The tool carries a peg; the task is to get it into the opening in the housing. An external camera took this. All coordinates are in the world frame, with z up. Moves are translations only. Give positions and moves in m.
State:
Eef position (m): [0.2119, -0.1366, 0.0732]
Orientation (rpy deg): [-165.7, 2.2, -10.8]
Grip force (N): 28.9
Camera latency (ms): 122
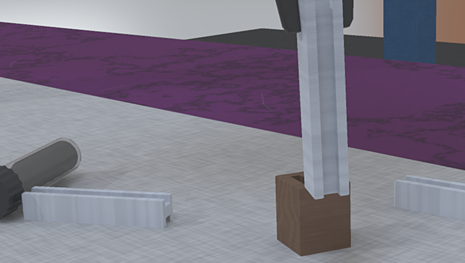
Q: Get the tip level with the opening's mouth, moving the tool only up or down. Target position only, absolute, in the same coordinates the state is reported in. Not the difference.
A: [0.2119, -0.1366, 0.0664]
